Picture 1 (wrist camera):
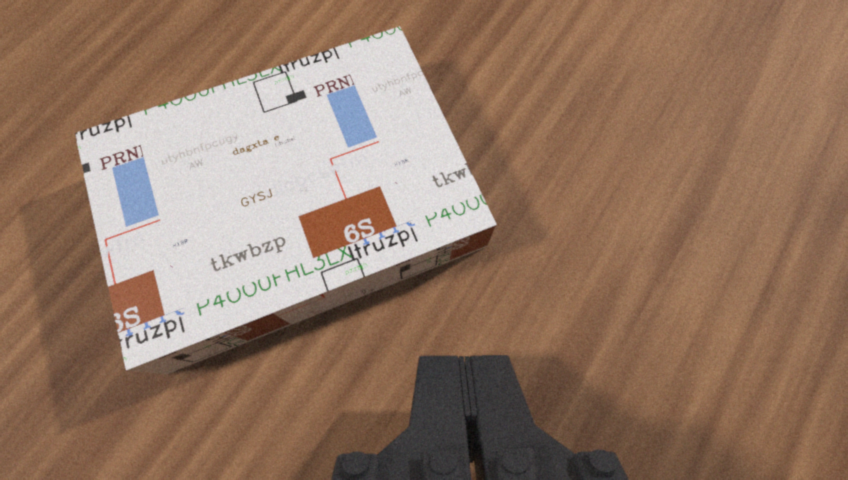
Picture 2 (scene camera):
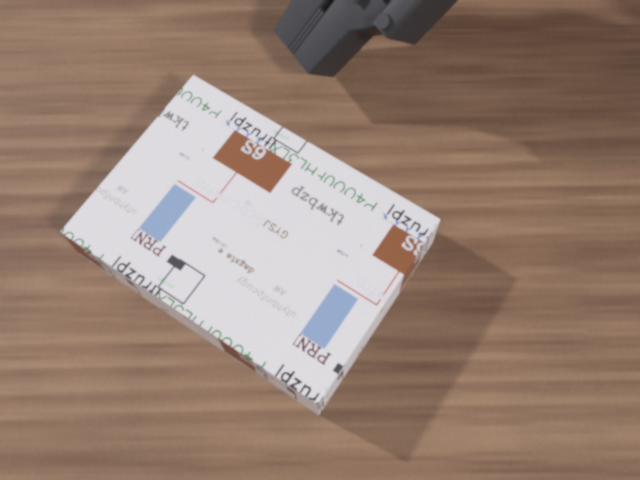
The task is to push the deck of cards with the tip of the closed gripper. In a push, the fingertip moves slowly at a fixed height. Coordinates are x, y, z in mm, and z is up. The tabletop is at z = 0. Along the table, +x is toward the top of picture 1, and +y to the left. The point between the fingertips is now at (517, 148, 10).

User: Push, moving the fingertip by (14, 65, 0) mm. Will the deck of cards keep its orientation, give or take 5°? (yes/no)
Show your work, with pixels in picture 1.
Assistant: The push goes from (462, 379) to (195, 319).
In picture 1, it goes mostly left.
The center of mass is at (288, 192).
The push's line passes below the center of mass.
Pushing left, below the center of mass, turns it clockwise.
Answer: no
